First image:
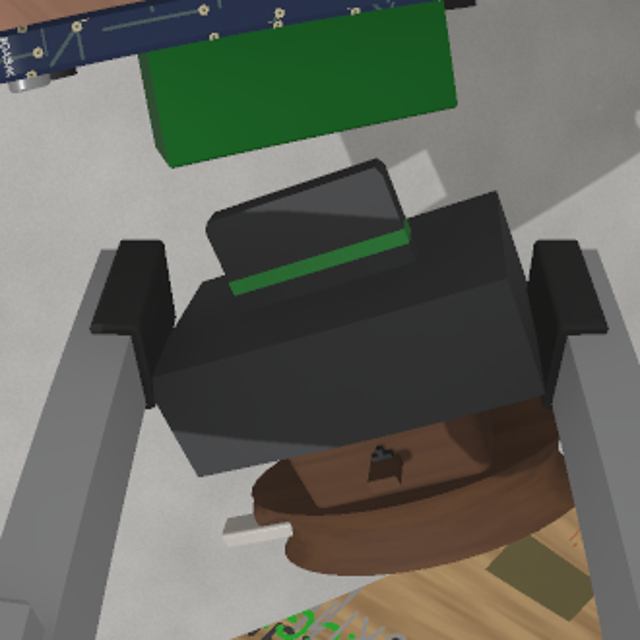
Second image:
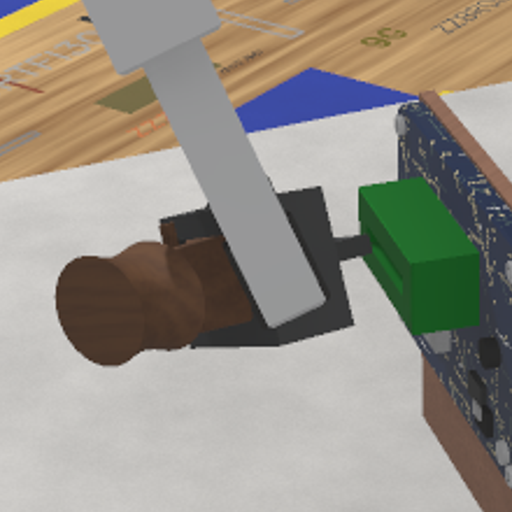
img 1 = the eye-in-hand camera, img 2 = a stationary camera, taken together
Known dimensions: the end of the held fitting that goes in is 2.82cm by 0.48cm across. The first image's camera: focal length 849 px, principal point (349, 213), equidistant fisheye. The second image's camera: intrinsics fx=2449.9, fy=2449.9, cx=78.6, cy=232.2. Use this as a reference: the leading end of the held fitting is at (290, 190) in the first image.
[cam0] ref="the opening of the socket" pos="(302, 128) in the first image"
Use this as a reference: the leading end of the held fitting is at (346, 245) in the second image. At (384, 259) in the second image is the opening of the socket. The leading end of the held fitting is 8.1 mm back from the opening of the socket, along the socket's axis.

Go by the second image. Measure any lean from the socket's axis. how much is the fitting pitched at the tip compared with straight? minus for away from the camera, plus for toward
-12°
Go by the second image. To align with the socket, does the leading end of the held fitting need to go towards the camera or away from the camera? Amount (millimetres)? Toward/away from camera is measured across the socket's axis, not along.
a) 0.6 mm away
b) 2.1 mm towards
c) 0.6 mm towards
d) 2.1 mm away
b
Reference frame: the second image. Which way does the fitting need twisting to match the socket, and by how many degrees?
Clockwise, 27°
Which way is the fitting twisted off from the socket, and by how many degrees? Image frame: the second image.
Counterclockwise, 27°
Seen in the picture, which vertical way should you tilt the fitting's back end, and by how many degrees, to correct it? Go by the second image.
Up, 5°
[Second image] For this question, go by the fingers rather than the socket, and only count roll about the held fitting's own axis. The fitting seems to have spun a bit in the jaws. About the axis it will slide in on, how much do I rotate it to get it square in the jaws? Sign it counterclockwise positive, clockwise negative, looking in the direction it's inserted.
-7°
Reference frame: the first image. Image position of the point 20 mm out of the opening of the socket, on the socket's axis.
(323, 255)
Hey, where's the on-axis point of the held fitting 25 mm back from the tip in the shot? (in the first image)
(351, 333)
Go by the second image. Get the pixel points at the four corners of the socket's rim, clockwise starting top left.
(366, 223), (402, 276), (402, 296), (366, 242)
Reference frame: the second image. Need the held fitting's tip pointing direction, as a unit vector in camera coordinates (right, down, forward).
[0.91, -0.23, 0.33]
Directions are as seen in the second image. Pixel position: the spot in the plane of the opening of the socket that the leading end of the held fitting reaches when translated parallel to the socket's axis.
(378, 240)
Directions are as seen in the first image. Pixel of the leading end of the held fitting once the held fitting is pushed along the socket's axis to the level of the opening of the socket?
(280, 136)
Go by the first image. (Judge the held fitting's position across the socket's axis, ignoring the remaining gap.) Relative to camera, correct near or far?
Far
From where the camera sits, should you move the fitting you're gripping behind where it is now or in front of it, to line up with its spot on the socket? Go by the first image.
Behind
